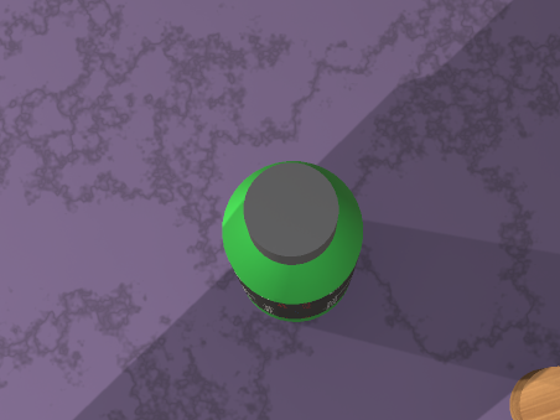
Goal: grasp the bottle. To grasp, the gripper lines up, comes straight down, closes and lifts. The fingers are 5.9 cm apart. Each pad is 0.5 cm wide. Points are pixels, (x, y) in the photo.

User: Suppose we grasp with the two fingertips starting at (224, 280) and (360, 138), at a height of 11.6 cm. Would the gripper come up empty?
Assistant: No
